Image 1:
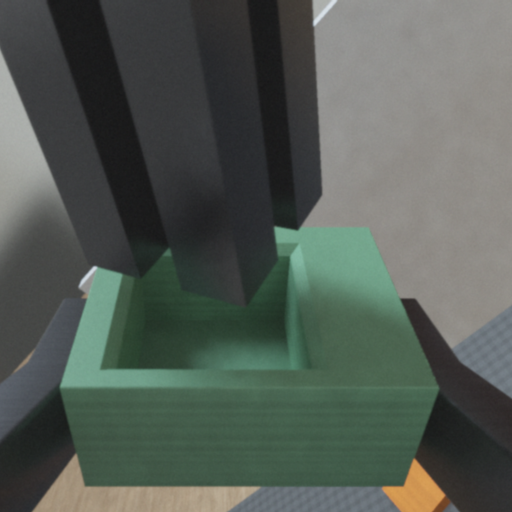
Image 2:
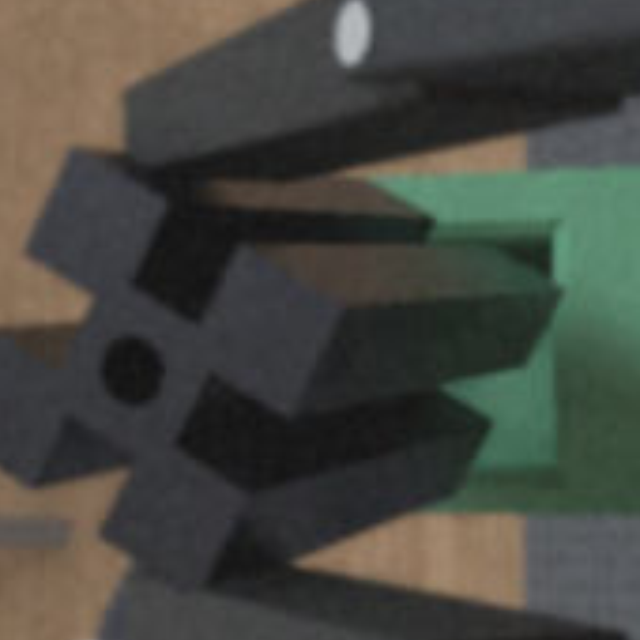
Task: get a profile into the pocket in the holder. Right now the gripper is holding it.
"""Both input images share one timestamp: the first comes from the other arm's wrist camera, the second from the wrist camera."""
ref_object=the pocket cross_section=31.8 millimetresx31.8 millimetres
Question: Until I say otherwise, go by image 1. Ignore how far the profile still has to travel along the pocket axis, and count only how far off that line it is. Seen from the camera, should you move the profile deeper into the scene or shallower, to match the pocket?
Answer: Shallower
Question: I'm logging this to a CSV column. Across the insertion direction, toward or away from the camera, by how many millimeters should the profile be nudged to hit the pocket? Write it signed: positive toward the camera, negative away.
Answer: 2.4
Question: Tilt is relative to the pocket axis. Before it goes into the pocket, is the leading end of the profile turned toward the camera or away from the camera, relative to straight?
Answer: away
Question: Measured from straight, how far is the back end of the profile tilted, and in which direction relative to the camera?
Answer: 3°, toward the camera
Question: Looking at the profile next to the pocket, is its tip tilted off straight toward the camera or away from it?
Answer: Its tip is tilted off away from the camera.
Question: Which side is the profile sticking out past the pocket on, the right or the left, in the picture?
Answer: left
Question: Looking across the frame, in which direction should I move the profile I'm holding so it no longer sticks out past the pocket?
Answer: To the right.
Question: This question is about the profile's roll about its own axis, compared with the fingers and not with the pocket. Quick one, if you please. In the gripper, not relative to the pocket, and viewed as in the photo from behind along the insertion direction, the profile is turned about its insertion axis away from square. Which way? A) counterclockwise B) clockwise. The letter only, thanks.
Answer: B
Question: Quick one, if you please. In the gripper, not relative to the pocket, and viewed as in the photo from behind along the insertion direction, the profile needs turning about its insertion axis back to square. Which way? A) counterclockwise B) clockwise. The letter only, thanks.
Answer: A
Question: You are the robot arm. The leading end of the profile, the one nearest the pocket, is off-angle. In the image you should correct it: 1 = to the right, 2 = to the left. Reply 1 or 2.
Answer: 2
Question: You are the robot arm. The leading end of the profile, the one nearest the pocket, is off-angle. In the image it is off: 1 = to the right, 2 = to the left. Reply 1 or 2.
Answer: 1
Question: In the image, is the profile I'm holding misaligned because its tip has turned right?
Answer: Yes
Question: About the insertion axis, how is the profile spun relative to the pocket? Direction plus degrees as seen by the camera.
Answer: CW 30°
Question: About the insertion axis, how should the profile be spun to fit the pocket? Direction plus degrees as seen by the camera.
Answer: CCW 30°
